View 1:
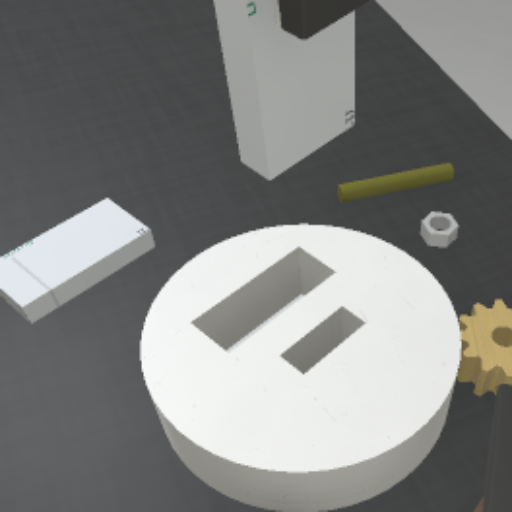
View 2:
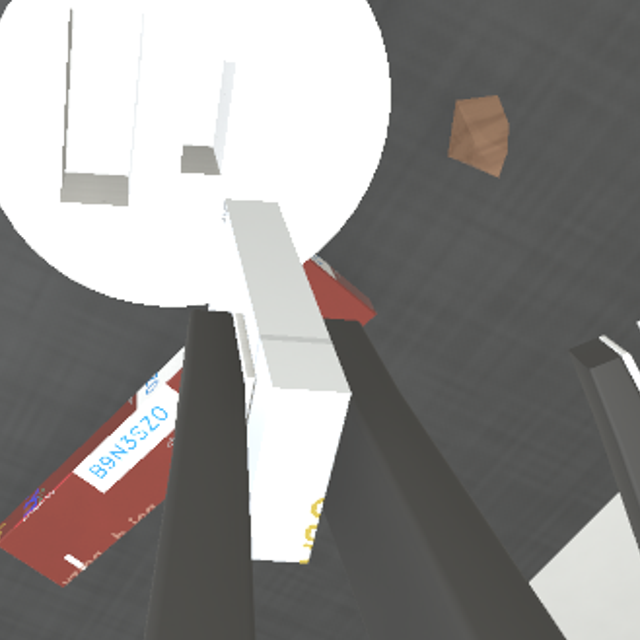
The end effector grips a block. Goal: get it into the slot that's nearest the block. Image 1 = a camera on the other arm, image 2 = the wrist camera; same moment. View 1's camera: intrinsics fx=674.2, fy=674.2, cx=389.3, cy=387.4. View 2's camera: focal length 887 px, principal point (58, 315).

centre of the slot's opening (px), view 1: (323, 338)
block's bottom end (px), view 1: (300, 142)
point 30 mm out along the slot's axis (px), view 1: (322, 284)
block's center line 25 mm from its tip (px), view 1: (292, 53)
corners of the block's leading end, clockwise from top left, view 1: (241, 162), (327, 108), (355, 124), (270, 181)
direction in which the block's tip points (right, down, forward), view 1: [-0.04, 0.55, 0.84]
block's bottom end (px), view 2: (239, 270)
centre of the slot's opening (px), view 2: (207, 118)
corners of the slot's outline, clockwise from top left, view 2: (192, 58), (236, 61), (221, 175), (179, 173)
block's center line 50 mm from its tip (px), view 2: (274, 412)
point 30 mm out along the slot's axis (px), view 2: (216, 150)
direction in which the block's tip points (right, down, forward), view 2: [0.06, -0.50, 0.86]
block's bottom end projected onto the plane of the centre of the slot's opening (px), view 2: (205, 143)
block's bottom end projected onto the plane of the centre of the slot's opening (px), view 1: (310, 350)
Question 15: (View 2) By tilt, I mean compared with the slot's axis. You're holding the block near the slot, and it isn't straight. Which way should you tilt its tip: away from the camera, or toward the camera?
away
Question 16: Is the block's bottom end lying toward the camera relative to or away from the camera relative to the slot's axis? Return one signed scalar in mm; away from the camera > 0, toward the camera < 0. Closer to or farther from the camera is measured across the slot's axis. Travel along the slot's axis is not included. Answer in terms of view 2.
7
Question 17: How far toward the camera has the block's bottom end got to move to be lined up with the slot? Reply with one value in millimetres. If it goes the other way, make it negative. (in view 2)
7
